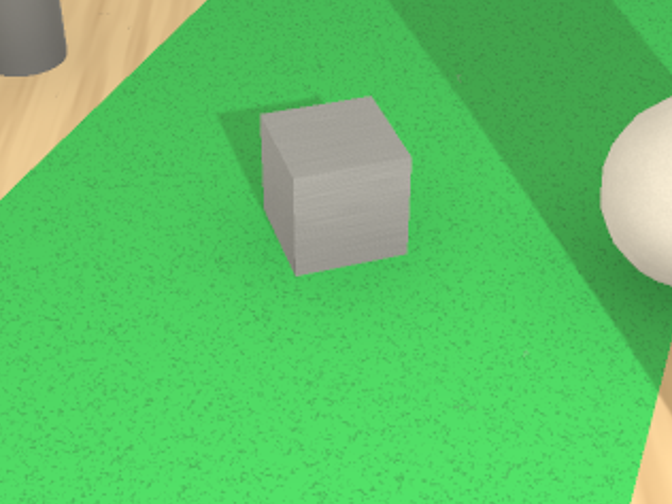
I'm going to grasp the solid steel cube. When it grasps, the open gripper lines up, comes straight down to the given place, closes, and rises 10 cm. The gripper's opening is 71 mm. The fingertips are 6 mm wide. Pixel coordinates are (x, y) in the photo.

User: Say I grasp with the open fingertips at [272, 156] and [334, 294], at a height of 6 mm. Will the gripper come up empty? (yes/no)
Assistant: no
